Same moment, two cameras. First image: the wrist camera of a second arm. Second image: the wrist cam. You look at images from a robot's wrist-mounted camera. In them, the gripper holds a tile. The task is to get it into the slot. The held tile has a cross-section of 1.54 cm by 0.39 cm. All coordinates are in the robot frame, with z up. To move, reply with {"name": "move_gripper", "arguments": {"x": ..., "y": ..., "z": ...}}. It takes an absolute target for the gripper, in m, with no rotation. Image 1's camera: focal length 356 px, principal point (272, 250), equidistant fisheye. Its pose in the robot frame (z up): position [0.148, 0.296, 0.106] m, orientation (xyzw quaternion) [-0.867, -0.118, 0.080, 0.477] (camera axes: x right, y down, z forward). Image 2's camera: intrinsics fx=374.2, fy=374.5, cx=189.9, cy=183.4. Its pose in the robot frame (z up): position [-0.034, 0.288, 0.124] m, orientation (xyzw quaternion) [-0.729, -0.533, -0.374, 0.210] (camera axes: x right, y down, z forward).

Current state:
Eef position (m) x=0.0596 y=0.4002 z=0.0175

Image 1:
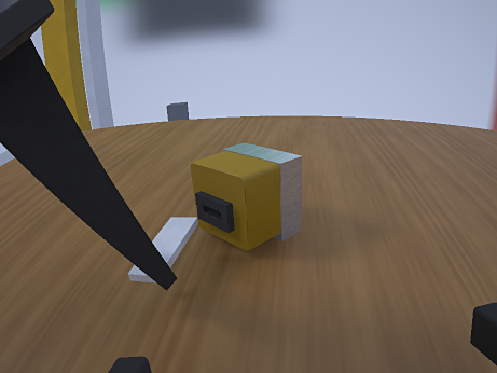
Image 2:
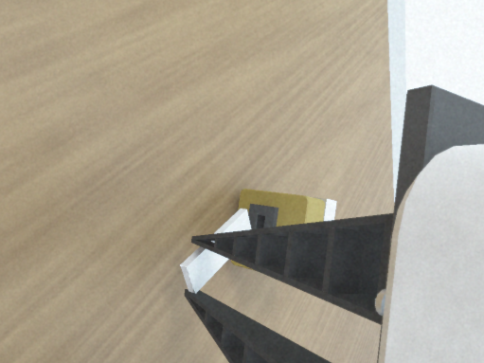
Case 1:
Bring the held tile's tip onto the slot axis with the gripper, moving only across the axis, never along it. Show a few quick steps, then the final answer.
Now at x=0.0596 y=0.4002 z=0.0175
Move by x=0.0037 y=-0.0019 z=0.0000
x: 0.0596 + 0.0037 = 0.0633
y: 0.4002 - 0.0019 = 0.3983
z: 0.0175 + 0.0000 = 0.0175
Final answer: {"name": "move_gripper", "arguments": {"x": 0.0633, "y": 0.3983, "z": 0.0175}}
